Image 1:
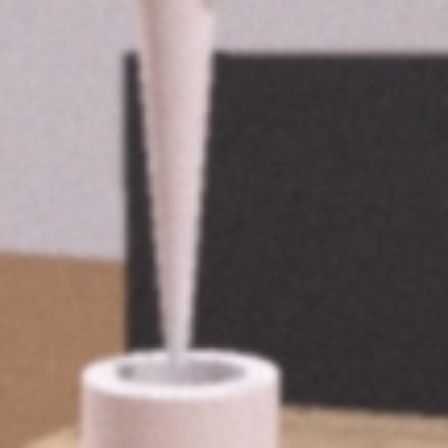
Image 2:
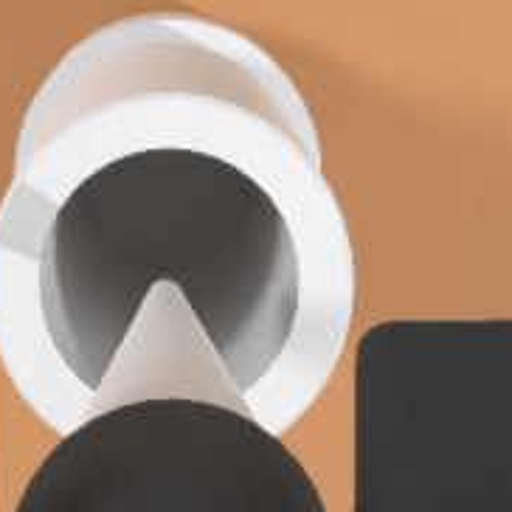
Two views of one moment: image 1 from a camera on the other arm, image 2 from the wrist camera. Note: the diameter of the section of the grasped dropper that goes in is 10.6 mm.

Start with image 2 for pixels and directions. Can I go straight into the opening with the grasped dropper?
Yes. It's lined up and straight, so push it straight in.
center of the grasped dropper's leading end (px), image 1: (176, 365)
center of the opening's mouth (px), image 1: (180, 372)
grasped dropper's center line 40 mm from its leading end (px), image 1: (174, 26)
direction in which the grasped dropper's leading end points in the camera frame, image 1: [0.01, 1.00, -0.03]
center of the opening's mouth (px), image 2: (169, 281)
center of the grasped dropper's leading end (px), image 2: (165, 297)
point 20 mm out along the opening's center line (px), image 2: (170, 350)
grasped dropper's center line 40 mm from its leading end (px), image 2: (169, 478)
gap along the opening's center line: 1.0 mm
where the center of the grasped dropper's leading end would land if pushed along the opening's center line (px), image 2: (165, 294)
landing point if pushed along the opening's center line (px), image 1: (176, 373)

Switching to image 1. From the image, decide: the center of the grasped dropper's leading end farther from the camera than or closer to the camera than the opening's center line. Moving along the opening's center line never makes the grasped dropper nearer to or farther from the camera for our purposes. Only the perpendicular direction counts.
closer

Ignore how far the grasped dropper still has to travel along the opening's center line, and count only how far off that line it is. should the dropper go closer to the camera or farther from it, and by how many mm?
farther from the camera, 0.7 mm
